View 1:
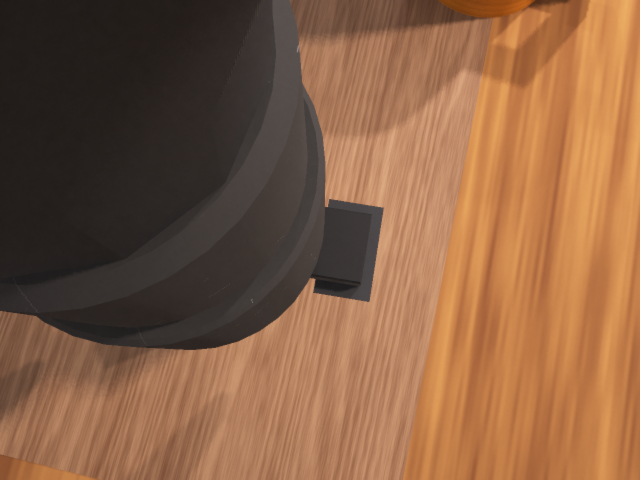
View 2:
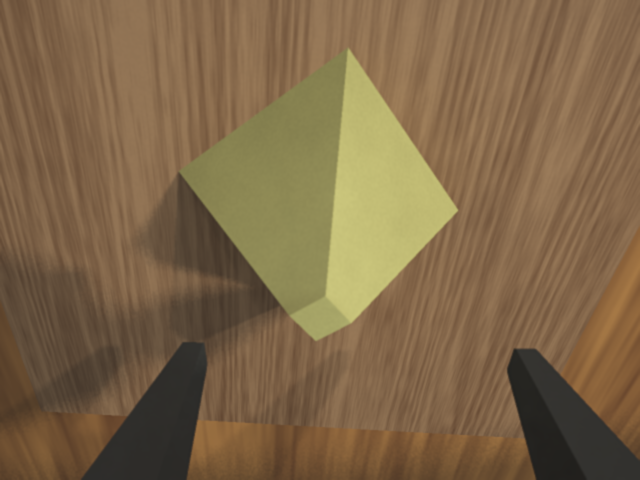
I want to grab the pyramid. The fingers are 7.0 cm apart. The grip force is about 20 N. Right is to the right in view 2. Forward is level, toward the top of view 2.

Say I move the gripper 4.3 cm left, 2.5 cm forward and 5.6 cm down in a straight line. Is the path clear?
No
